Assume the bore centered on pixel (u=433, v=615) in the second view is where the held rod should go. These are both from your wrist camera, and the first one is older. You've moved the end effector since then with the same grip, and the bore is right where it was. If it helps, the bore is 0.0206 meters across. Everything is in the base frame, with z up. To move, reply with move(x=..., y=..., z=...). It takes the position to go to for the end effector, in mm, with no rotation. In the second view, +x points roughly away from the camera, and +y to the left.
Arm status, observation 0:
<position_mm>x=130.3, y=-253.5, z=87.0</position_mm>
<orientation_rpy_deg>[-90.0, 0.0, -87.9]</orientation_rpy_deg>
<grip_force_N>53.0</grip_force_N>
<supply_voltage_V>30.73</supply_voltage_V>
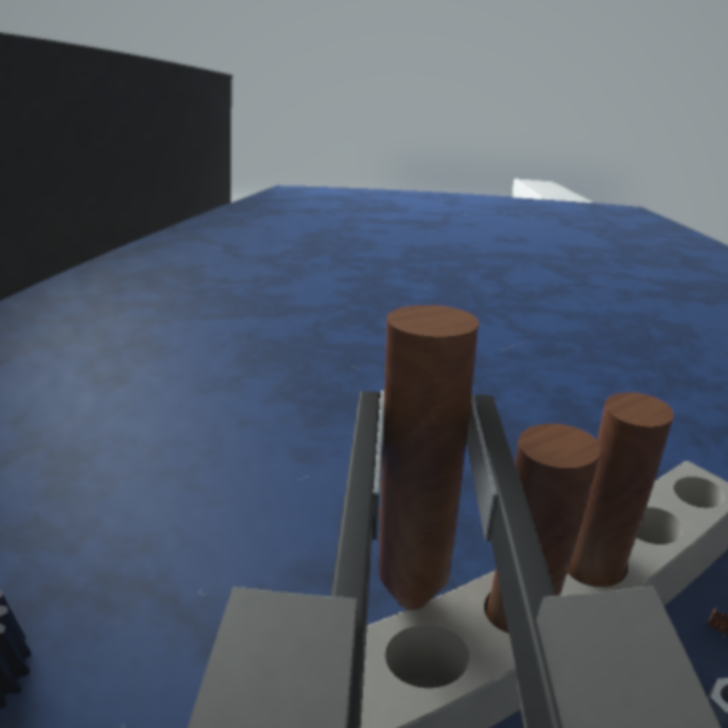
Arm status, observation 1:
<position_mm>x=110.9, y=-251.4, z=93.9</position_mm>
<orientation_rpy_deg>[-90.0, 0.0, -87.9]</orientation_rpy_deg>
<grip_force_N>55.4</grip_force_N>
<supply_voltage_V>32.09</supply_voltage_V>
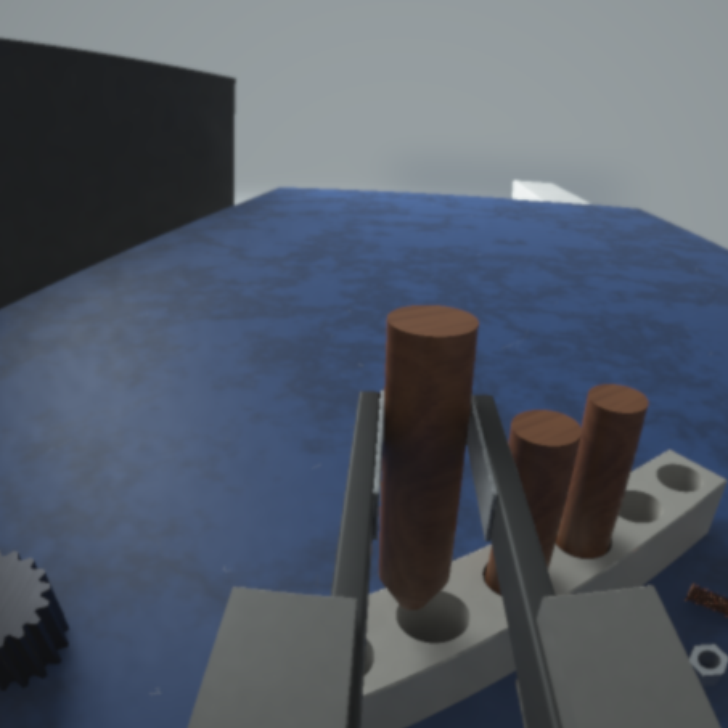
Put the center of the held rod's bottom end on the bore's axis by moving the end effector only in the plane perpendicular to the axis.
move(x=111.2, y=-257.6, z=93.9)

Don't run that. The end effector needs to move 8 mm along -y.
move(x=110.9, y=-259.4, z=93.9)

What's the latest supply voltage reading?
32.09 V
